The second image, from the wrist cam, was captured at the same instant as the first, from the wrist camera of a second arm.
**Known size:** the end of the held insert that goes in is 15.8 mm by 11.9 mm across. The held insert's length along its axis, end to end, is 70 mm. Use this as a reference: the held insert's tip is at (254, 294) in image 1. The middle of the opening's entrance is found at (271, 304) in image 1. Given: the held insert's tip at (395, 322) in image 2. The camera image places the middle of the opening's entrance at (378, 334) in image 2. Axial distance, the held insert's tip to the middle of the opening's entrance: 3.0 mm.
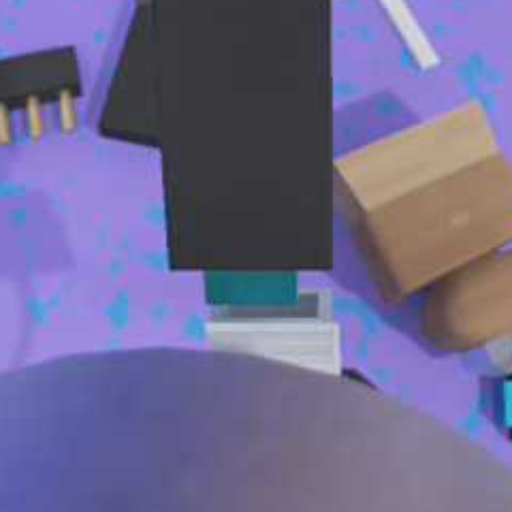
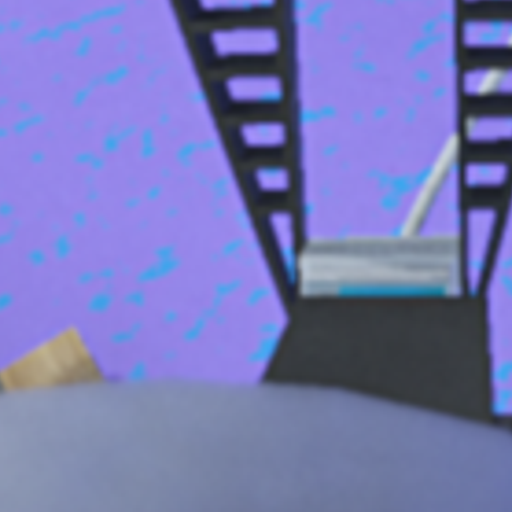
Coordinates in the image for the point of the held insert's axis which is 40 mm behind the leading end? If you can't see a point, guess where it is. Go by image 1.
(246, 67)
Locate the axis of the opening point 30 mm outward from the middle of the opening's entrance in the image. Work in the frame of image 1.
(266, 141)
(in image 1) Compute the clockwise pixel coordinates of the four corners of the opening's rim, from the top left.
(230, 292), (317, 292), (316, 317), (222, 317)
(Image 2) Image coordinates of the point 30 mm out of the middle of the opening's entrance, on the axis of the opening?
(363, 400)
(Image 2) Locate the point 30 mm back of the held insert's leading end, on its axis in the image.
(383, 386)
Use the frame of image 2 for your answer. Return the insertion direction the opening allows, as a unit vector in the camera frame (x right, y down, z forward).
[0.02, -0.29, 0.96]
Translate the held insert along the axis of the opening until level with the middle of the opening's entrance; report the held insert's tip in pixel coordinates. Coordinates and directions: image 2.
(396, 316)
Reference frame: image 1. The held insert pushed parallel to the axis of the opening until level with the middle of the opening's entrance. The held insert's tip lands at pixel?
(254, 309)
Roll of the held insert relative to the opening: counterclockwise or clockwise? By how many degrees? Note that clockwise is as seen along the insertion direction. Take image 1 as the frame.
clockwise, 1°
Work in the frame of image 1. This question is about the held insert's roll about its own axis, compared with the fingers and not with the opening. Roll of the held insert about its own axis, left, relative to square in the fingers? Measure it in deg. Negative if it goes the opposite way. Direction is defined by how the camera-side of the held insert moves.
0
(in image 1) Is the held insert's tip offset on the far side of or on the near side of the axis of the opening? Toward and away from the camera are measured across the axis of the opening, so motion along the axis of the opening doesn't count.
near side
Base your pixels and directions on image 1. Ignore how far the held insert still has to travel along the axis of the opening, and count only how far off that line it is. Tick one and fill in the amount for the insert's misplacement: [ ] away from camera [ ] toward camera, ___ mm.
Toward camera, 2.6 mm
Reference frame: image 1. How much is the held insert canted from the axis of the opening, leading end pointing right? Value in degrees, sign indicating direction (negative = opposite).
0
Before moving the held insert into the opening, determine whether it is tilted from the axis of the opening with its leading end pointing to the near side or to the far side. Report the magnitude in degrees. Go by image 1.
0°
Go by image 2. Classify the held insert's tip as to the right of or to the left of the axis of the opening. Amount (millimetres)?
right, 2.1 mm
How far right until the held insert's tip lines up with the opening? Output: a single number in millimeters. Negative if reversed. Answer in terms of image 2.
-2.1
